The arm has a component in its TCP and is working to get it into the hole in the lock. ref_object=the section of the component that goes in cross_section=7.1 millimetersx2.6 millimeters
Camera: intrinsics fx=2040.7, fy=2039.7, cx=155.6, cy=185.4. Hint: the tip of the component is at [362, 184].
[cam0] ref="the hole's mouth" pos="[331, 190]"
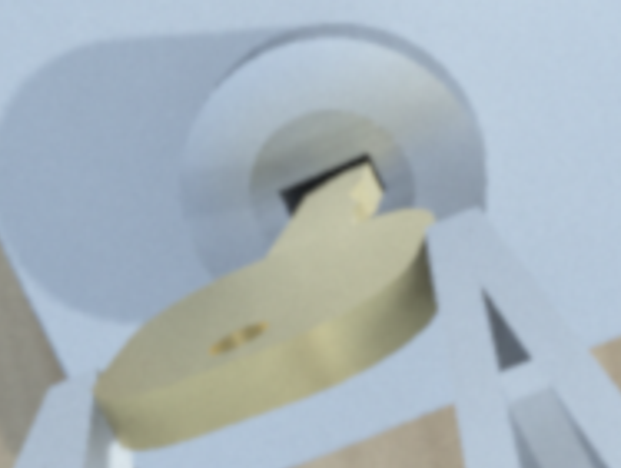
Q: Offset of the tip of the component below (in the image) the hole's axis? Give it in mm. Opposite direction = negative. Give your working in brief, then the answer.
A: Tip at [362, 184], hole at [331, 190]
Gap along the axis ≈ 3.0 mm
Pushed straight in, it lands at [364, 175]
Its miss has a component of 15.8 px up in the image
Scale that way ≈ 12.32 px/mm
Offset = 15.8 / 12.32 = 1.3 mm
=> -1.3

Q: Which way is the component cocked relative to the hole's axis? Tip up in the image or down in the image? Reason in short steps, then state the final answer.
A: Tip at [362, 184]
30 mm back along its center line: [279, 318]
If it were straight, that would be at [339, 285]
The difference has a component of 37.1 px down in the image
At about 15.1 px/mm, that's 37.1 / 15.1 = 2.5 mm
Its tail end leans asin(2.5 / 30) = 5° that way, so its tip points up in the image
=> up

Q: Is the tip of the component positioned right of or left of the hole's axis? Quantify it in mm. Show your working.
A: Tip at [362, 184], hole at [331, 190]
Gap along the axis ≈ 3.0 mm
Pushed straight in, it lands at [364, 175]
Its miss has a component of 32.9 px right
Scale that way ≈ 12.66 px/mm
Offset = 32.9 / 12.66 = 2.6 mm
=> right, 2.6 mm

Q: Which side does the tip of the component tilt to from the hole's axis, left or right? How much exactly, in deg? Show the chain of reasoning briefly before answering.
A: Tip at [362, 184]
30 mm back along its center line: [279, 318]
If it were straight, that would be at [339, 285]
The difference has a component of 59.4 px left
At about 15.69 px/mm, that's 59.4 / 15.69 = 3.8 mm
Its tail end leans asin(3.8 / 30) = 7° that way, so its tip points right
=> right, 7°

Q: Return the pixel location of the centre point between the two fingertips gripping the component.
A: [273, 324]

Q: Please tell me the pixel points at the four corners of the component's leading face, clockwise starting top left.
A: [343, 174], [368, 164], [382, 194], [357, 203]

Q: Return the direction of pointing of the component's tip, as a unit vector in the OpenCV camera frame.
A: [0.27, -0.29, 0.92]

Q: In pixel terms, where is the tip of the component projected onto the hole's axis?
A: [329, 199]
